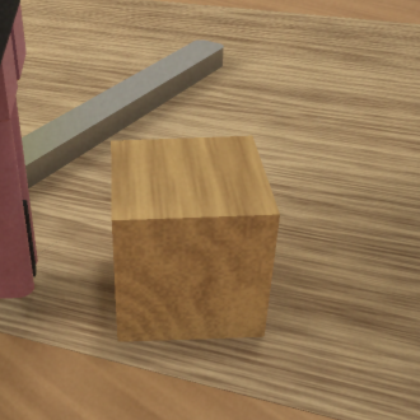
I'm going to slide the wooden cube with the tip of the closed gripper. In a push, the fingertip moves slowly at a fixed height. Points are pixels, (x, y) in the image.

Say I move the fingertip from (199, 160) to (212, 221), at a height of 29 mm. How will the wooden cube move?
It slides, and turns clockwise by about 20° (seen from above).
